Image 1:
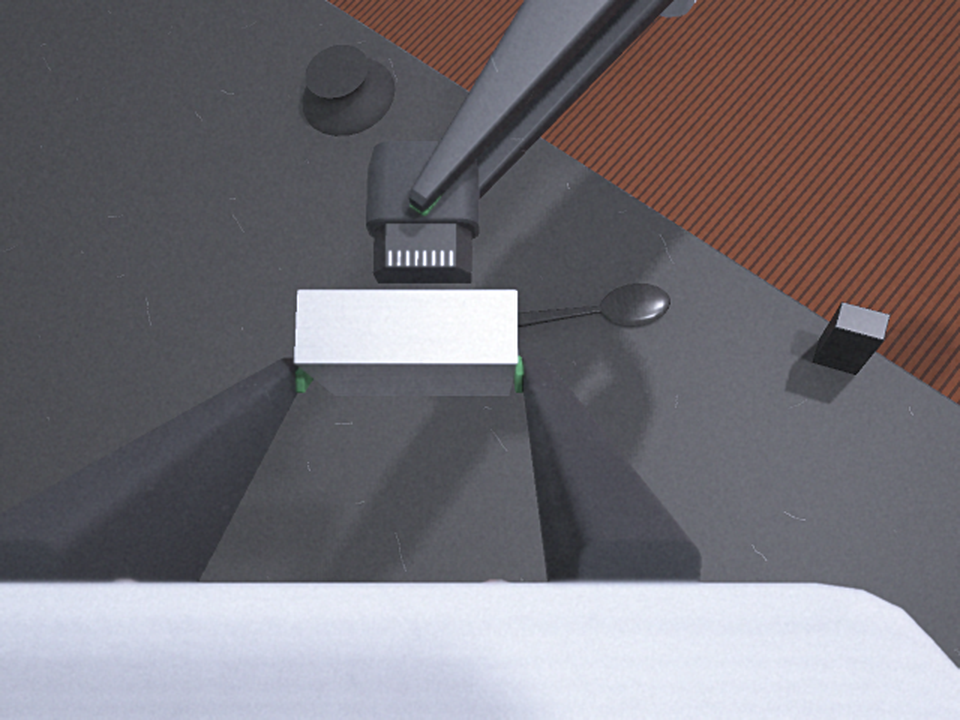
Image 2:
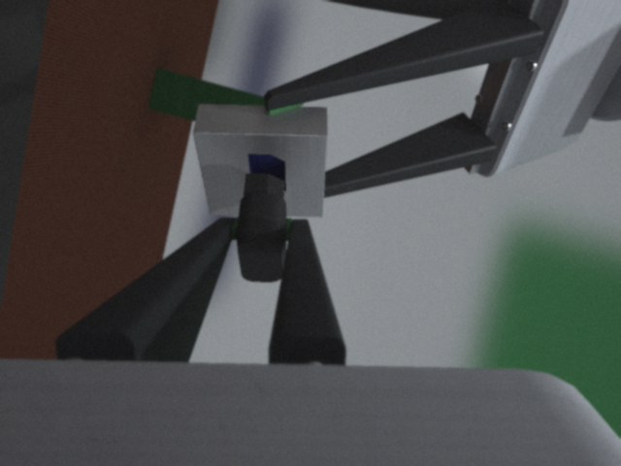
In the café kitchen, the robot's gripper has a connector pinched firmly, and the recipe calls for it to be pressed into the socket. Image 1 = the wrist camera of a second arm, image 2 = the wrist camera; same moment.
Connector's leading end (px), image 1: [422, 275]
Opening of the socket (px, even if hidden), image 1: [422, 314]
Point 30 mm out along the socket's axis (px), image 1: [423, 196]
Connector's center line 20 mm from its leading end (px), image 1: [423, 197]
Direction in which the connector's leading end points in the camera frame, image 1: [0.00, 0.98, -0.18]
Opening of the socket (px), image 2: [267, 176]
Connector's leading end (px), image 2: [266, 194]
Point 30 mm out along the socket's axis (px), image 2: [262, 237]
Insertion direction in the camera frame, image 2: [0.01, -0.79, 0.61]
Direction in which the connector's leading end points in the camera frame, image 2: [0.01, -0.79, 0.61]
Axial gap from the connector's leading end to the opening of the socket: 9.7 mm
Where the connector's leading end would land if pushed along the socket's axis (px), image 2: [267, 176]
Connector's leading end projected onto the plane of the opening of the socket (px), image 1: [422, 314]
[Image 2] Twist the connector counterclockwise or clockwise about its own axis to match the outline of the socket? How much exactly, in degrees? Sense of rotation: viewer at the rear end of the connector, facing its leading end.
0°
